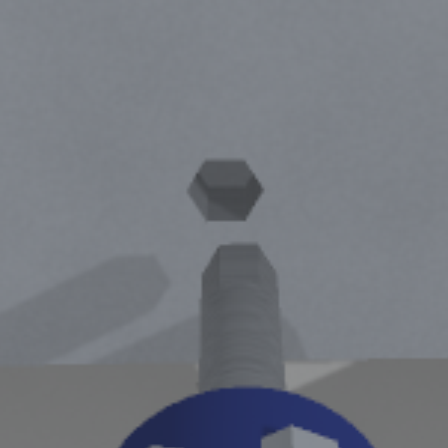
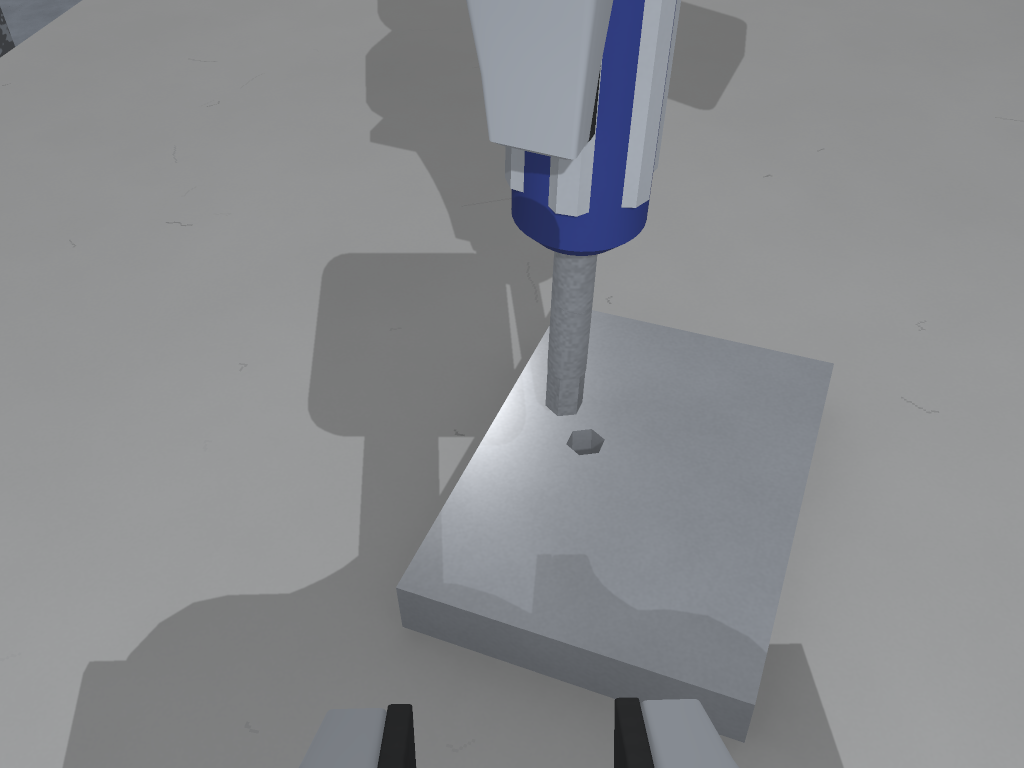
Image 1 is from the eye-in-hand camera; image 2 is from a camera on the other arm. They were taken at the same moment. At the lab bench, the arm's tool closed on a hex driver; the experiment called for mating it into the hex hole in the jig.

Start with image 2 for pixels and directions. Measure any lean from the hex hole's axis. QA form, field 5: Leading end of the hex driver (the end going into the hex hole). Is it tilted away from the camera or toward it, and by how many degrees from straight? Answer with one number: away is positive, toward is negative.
2°
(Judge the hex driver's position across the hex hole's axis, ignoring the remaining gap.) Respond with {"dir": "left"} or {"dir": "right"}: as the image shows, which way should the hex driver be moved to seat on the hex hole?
{"dir": "right"}
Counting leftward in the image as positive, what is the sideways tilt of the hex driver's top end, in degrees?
-2°
